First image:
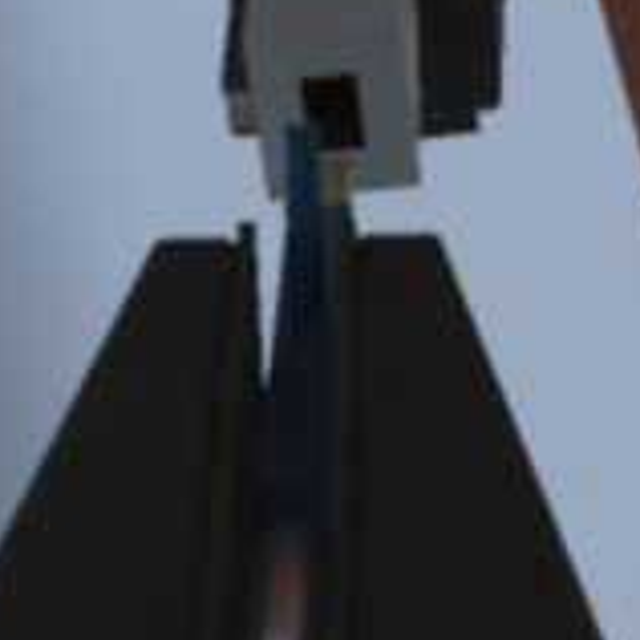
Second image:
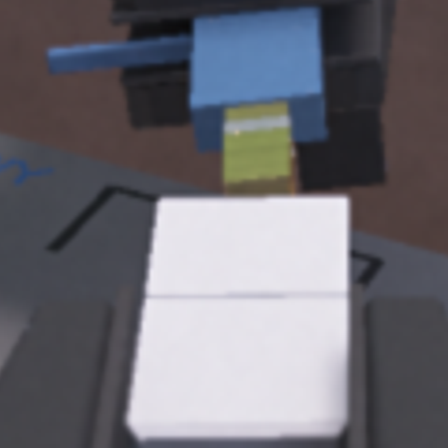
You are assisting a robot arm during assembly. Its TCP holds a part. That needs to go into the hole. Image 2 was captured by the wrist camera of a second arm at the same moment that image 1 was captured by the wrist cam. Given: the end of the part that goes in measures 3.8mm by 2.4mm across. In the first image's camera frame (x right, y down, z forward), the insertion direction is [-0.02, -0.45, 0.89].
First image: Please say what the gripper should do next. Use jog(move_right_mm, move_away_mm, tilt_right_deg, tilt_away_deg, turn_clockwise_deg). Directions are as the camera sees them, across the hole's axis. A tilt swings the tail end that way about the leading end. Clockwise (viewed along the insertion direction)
jog(0.0, 0.1, 1, 2, -5)
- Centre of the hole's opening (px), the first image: [332, 113]
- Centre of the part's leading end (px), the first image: [330, 190]
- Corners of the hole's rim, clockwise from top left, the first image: [301, 81], [354, 75], [363, 146], [311, 151]
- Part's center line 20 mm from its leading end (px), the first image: [314, 376]
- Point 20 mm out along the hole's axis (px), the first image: [326, 288]
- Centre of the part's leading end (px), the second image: [259, 195]
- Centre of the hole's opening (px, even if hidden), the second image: [255, 270]
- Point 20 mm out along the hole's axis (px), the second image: [265, 120]
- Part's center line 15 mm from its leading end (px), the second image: [258, 89]
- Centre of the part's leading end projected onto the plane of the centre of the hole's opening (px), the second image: [254, 271]
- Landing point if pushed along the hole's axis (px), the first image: [333, 112]
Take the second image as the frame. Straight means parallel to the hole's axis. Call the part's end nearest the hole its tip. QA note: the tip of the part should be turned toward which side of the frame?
Left
